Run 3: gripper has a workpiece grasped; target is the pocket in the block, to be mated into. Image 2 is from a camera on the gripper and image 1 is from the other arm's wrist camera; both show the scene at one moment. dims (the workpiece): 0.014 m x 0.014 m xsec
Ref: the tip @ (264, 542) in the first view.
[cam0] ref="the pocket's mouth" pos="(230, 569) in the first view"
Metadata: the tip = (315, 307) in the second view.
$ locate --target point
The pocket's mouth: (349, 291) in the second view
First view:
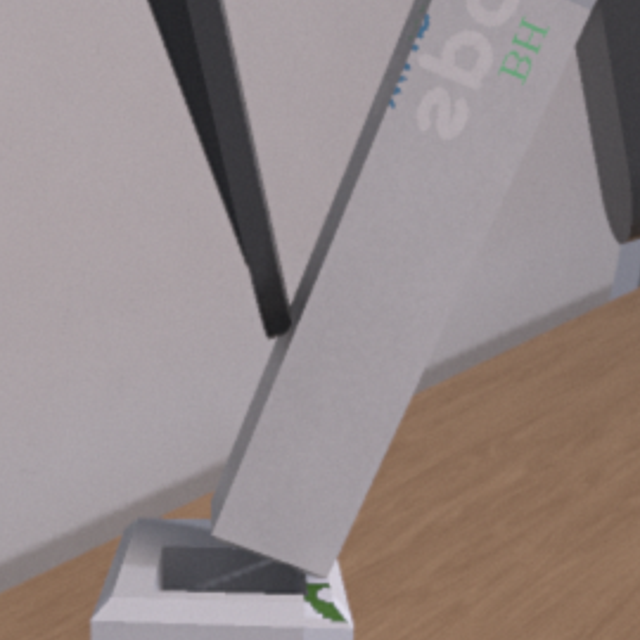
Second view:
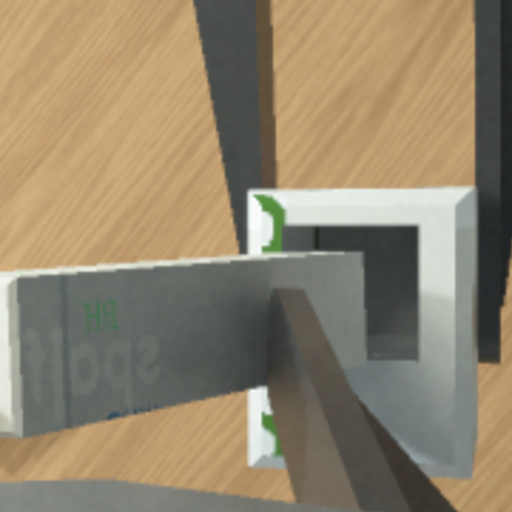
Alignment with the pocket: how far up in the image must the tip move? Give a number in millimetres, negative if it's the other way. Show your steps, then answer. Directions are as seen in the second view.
Tip at (315, 307), pocket at (349, 291)
Gap along the axis ≈ 2.9 mm
Pushed straight in, it lands at (319, 305)
Its miss has a component of 14.5 px down in the image
Scale that way ≈ 7.77 px/mm
Offset = 14.5 / 7.77 = 1.9 mm
Answer: 1.9

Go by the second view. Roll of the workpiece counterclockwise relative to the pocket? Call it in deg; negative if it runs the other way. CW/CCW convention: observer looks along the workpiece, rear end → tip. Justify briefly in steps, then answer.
Across its tip, its midline runs from (314, 257) to (317, 357)
Matched to the pocket, that would run from (316, 257) to (315, 357)
So it's rolled about 2° counterclockwise
Answer: 2

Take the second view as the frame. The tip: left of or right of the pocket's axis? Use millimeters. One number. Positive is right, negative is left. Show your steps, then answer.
Tip at (315, 307), pocket at (349, 291)
Gap along the axis ≈ 2.9 mm
Pushed straight in, it lands at (319, 305)
Its miss has a component of 30.3 px left
Scale that way ≈ 7.91 px/mm
Offset = 30.3 / 7.91 = 3.8 mm
Answer: -3.8

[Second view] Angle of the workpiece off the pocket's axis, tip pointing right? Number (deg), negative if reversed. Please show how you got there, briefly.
Tip at (315, 307)
50 mm back along its center line: (75, 340)
If it were straight, that would be at (242, 352)
The difference has a component of 174.9 px left
At about 10.13 px/mm, that's 174.9 / 10.13 = 17.3 mm
Its rear end leans asin(17.3 / 50) = 20° that way, so its tip points right
Answer: 20

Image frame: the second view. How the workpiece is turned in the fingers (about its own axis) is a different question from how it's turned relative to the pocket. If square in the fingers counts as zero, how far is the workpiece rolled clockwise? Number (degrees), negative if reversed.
-5

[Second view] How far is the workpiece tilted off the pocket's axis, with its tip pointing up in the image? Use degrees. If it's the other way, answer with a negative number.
0
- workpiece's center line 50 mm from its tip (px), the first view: (457, 98)
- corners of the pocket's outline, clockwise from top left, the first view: (162, 546), (301, 550), (308, 595), (151, 590)
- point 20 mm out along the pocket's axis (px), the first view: (236, 397)
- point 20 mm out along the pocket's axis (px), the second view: (329, 304)
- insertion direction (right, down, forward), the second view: [0.34, -0.06, 0.94]
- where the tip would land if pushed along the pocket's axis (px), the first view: (263, 565)

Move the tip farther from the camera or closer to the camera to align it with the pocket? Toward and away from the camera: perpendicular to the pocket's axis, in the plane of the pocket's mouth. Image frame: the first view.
closer

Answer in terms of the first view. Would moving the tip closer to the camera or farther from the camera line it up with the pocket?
closer

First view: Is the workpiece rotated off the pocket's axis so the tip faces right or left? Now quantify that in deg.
left, 20°

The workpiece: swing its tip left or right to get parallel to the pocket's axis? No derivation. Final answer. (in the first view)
right
